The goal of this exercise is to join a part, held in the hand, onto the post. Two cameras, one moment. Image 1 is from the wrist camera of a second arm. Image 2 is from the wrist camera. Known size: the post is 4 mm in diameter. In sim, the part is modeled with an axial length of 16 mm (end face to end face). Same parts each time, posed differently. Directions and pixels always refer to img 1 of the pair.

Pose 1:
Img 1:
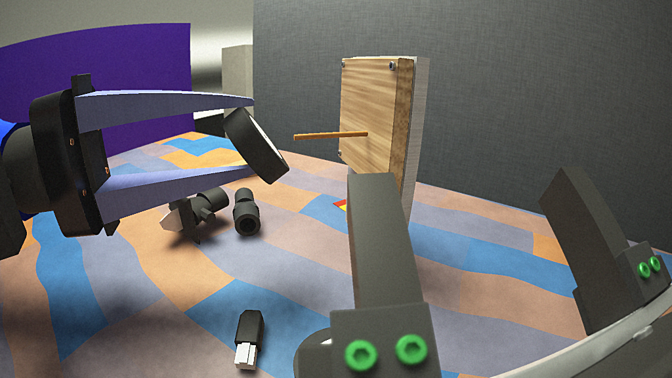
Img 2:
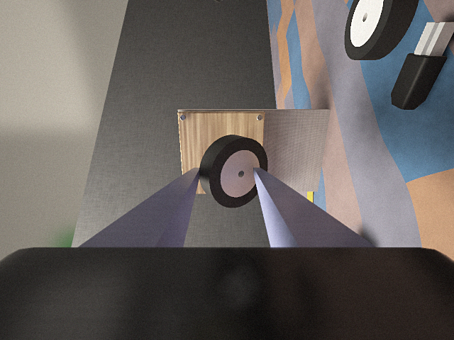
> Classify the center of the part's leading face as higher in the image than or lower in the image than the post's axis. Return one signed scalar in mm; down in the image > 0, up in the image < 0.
-1.6
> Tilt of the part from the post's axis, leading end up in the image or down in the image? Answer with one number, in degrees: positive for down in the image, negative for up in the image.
-33
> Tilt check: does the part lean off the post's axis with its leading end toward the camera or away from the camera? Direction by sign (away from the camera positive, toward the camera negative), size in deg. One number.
-9
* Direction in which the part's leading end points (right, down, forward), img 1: [0.80, -0.60, 0.04]
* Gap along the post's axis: 19.4 mm

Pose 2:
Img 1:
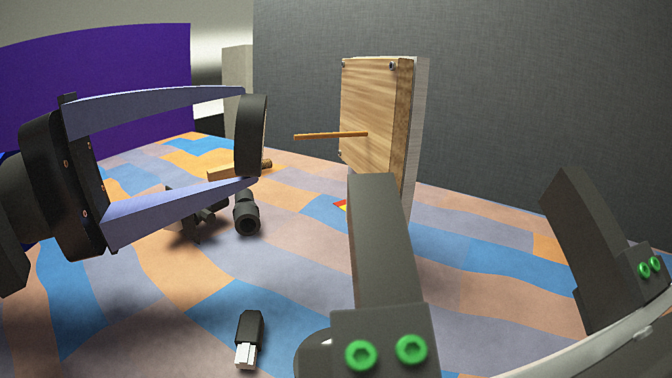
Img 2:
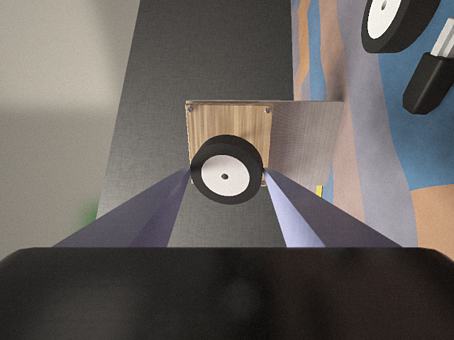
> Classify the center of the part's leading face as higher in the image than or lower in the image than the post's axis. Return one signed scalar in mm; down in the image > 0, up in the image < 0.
-2.6
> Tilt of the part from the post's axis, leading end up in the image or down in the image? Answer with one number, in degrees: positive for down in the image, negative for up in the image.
8
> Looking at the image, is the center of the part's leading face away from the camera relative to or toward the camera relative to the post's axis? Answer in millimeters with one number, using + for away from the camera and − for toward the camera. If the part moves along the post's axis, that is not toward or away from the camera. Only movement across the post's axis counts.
-0.8
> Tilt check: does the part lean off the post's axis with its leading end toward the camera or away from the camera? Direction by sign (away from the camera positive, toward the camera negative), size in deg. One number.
-5
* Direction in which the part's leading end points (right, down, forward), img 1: [0.97, 0.05, 0.26]
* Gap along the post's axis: 20.9 mm

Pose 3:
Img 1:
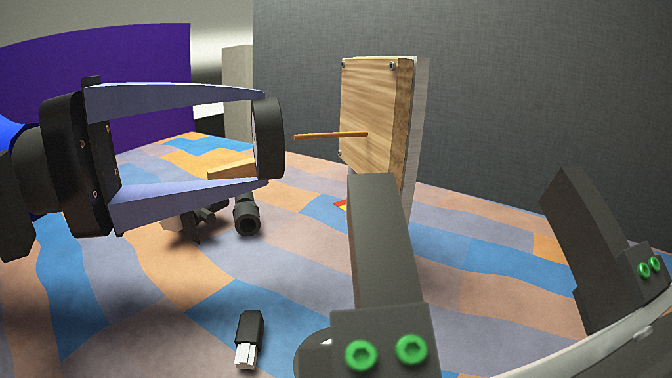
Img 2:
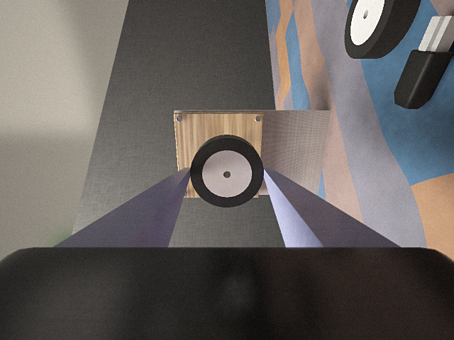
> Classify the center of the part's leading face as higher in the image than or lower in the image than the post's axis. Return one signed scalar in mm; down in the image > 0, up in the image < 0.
-0.6
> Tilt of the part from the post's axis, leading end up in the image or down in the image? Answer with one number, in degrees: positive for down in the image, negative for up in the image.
-1
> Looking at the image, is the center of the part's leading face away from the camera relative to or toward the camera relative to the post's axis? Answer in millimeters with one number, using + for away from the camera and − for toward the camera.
0.9
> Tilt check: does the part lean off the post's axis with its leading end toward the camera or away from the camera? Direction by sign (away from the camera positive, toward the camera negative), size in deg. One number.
1
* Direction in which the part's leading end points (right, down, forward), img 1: [0.93, -0.12, 0.33]
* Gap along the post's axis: 10.9 mm

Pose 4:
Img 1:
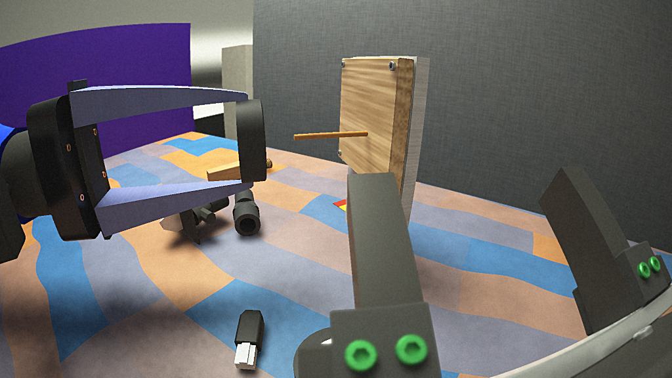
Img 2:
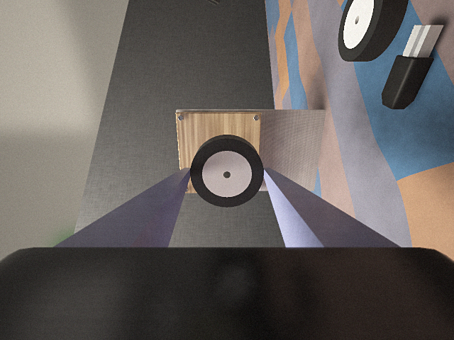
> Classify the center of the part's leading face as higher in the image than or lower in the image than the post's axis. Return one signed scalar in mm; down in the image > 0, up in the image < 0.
0.0
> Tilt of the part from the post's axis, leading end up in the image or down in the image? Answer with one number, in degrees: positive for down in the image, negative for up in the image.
0
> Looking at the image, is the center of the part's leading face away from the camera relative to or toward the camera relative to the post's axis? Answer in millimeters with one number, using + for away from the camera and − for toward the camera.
0.0
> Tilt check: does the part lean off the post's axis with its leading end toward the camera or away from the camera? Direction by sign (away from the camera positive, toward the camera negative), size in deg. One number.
0
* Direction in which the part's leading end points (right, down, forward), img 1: [0.94, -0.11, 0.32]
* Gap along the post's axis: 21.8 mm

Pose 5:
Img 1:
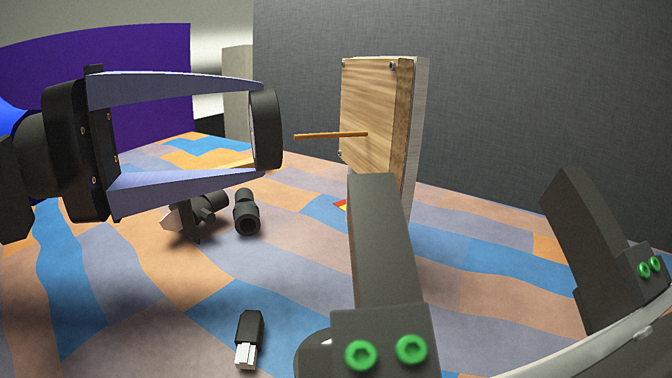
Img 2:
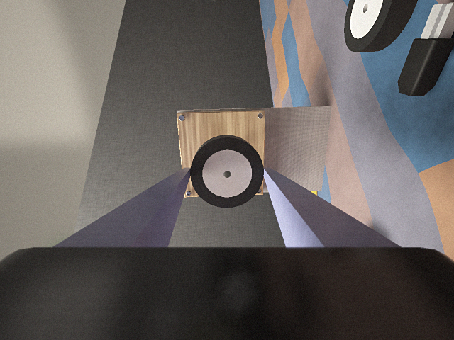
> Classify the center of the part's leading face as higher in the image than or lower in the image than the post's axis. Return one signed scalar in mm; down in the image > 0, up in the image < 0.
-6.9
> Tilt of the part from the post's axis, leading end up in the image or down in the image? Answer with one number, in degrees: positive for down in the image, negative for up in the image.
-2
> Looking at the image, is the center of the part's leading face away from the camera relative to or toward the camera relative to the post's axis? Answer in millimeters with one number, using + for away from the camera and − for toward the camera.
3.0
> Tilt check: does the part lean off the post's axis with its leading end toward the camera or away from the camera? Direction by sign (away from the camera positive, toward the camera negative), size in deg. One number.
1
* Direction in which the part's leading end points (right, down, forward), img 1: [0.93, -0.14, 0.34]
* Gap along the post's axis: 12.1 mm
